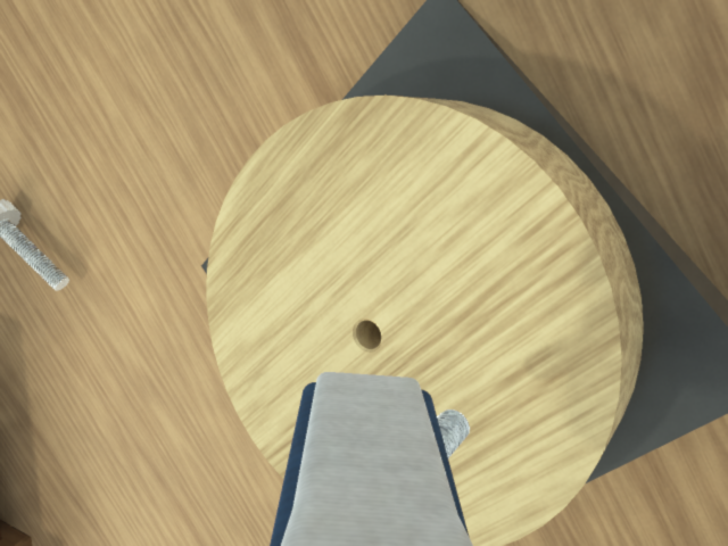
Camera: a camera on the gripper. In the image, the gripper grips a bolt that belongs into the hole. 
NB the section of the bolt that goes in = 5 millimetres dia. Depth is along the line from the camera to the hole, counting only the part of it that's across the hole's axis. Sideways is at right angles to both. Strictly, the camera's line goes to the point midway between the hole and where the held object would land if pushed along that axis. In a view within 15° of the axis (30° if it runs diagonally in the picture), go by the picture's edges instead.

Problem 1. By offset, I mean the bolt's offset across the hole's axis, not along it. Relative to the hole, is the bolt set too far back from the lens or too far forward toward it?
Too far forward toward the lens, 16 mm.
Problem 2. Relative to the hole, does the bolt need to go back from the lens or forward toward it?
Back from the lens, 16 mm.
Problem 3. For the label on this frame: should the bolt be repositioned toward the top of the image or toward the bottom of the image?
Top
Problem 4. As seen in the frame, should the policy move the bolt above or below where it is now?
Above
